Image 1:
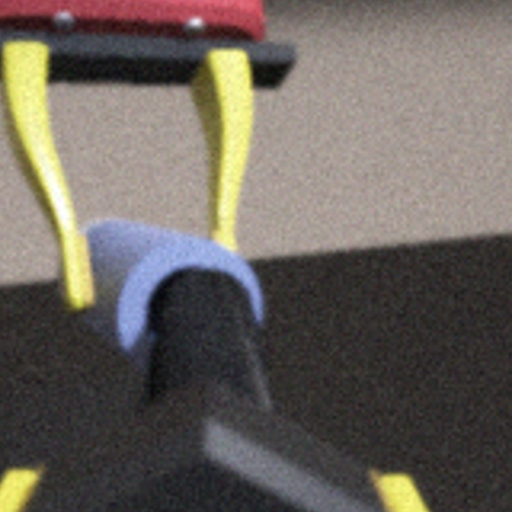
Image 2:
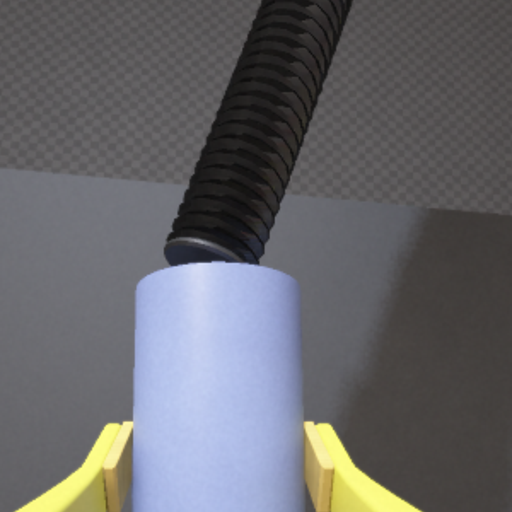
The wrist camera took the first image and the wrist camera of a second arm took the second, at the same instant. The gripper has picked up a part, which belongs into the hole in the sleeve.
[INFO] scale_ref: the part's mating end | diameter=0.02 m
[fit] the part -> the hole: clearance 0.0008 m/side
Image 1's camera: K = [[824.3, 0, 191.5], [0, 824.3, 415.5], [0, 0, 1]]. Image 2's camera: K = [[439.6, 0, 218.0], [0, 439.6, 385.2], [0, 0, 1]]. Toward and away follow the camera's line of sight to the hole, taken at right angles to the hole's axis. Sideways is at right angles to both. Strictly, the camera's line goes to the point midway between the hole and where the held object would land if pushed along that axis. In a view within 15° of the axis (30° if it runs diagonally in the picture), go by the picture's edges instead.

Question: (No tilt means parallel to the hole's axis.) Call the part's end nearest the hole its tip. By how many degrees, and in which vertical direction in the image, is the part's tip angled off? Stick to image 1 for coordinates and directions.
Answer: 12° up
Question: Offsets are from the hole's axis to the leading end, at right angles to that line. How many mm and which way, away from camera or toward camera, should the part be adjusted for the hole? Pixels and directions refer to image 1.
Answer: 1.4 mm toward the camera.
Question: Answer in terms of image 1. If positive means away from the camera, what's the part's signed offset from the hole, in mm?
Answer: +1.4 mm
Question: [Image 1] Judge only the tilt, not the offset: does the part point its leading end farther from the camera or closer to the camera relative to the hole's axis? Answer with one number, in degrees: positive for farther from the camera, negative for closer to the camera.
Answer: 15
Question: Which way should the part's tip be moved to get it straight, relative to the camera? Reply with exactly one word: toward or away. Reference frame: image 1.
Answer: toward
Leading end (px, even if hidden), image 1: (208, 310)
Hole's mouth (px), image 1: (191, 314)
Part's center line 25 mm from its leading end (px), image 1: (208, 340)
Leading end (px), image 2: (206, 270)
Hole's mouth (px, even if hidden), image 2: (218, 294)
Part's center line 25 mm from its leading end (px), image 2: (245, 167)
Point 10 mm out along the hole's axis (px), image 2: (218, 247)
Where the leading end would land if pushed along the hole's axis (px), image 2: (206, 291)
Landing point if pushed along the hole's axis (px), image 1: (202, 307)
